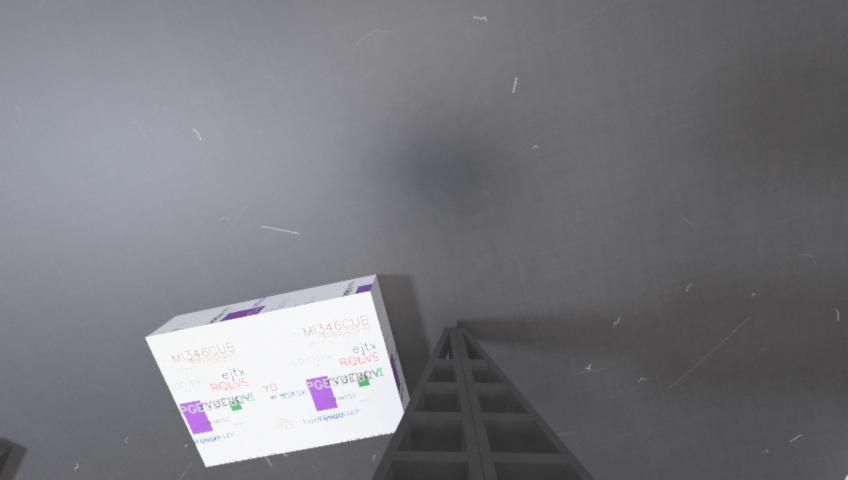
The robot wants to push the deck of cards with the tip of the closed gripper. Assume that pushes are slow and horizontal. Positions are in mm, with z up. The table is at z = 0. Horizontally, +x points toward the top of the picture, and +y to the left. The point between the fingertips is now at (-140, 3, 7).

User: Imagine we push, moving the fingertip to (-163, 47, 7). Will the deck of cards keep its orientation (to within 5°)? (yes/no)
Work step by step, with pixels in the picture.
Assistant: The push goes from (454, 336) to (359, 381).
In the picture, it goes mostly left.
The center of mass is at (290, 371).
The push's line passes below the center of mass.
Pushing left, below the center of mass, turns it clockwise.
Answer: no

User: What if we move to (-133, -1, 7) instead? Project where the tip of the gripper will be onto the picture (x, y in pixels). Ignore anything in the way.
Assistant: (465, 323)

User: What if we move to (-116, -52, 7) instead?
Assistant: (582, 286)

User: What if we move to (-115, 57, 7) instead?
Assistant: (333, 285)
